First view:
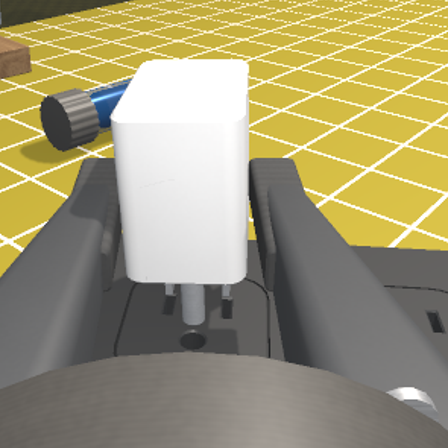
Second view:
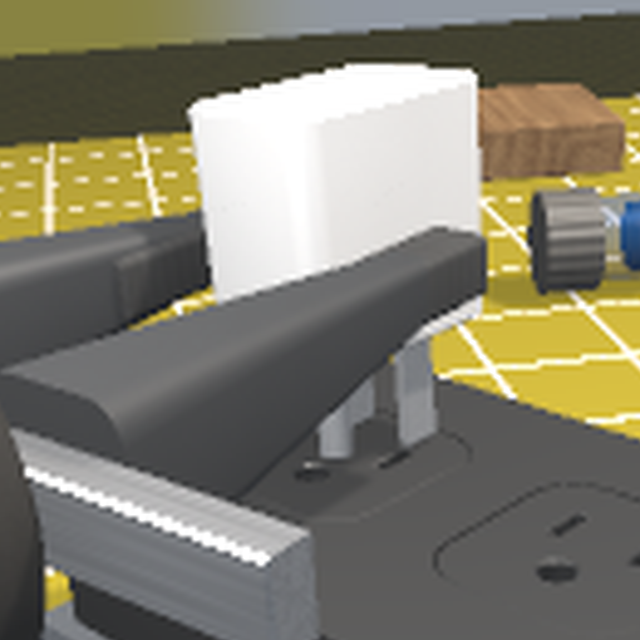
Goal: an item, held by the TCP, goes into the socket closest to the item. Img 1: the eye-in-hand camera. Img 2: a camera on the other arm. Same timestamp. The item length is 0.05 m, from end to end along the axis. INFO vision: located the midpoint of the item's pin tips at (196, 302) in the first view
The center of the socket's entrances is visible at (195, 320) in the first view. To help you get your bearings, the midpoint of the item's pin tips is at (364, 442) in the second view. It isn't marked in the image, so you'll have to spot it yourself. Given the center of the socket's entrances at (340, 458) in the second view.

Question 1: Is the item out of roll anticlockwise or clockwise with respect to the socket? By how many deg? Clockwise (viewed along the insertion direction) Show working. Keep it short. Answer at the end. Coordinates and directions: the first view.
Across its tip, its midline runs from (164, 301) to (228, 303)
Matched to the socket, that would run from (164, 301) to (228, 303)
So it's rolled about 0°
=> 0 degrees
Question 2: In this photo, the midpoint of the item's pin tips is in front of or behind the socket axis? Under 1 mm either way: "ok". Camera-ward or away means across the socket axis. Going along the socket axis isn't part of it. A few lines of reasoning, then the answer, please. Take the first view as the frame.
The first view: tip at (196, 302), socket at (195, 320)
The second view: tip at (364, 442), socket at (340, 458)
Let g be the gap along the axis, d the offset away from the first view's camera, and s the offset to the right in the first view
s ≈ 0.2 mm
In the first view it looks 3.9 mm out along the axis: 0.77 g + 0.63 d = 3.9
In the second view it looks 3.8 mm across the axis (right is positive): 0.65 d + 0.76 s = 3.8
Solving: g = 0.5 mm, d = 5.6 mm
=> behind
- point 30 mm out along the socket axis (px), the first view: (196, 196)
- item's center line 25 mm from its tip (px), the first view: (191, 202)
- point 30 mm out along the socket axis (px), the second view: (328, 258)
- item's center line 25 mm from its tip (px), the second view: (351, 278)
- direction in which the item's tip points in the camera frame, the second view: [0.06, 0.85, 0.53]
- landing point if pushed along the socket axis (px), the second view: (364, 445)
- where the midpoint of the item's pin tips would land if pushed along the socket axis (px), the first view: (196, 304)
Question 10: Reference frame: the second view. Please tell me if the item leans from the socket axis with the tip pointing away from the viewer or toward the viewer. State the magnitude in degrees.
2 degrees toward
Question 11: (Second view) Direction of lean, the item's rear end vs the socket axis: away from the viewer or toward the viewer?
away
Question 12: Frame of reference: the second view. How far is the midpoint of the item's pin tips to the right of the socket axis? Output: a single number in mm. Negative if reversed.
+3.8
